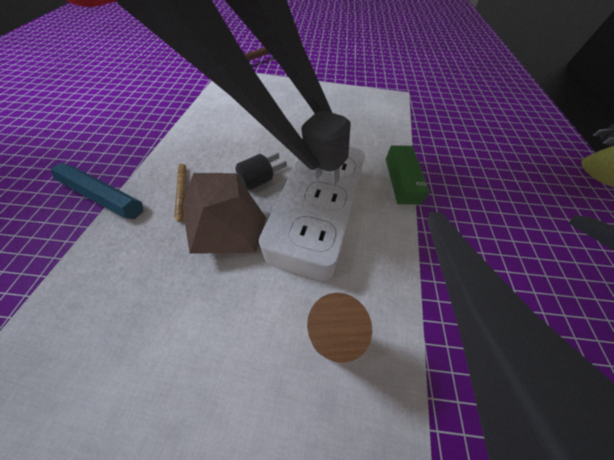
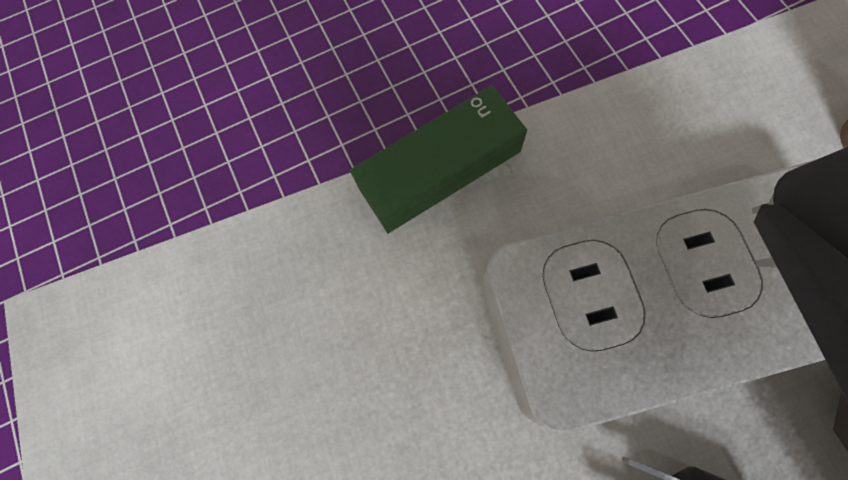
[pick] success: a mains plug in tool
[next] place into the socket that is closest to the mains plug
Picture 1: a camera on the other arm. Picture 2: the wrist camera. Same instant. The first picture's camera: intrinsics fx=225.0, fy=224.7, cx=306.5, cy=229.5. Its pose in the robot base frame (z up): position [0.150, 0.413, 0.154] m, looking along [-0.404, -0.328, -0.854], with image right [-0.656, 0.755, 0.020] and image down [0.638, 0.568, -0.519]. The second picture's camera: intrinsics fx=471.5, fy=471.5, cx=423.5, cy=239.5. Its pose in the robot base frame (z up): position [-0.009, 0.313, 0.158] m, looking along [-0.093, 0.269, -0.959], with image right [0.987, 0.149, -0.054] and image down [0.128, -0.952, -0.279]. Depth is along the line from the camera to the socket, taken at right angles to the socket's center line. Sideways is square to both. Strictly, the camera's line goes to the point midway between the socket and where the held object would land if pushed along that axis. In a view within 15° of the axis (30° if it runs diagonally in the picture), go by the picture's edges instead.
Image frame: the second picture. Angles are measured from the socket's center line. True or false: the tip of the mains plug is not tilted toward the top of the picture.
False
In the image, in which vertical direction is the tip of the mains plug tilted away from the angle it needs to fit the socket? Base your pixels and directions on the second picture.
Up
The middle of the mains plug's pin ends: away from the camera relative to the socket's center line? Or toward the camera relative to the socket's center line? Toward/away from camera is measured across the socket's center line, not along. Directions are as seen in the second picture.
Away
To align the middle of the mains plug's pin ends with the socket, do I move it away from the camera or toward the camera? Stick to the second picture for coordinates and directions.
Toward
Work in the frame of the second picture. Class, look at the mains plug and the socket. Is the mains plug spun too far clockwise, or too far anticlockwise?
clockwise
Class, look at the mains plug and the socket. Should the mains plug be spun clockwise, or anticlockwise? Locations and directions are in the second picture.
anticlockwise
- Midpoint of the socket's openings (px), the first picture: (325, 195)
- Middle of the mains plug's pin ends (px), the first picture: (327, 179)
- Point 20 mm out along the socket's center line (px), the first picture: (328, 175)
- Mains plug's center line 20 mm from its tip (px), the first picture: (326, 154)
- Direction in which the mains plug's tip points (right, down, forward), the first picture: [0.10, 0.55, 0.83]
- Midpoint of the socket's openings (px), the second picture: (708, 261)
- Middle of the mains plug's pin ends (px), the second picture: (766, 237)
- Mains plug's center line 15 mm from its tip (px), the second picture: (816, 225)
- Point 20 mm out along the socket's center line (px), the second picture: (752, 241)
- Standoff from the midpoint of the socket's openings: 19.9 mm
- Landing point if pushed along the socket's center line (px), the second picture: (720, 258)
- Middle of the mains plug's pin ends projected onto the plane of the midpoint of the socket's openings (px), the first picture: (324, 199)
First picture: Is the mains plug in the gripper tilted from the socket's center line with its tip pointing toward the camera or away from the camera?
Toward
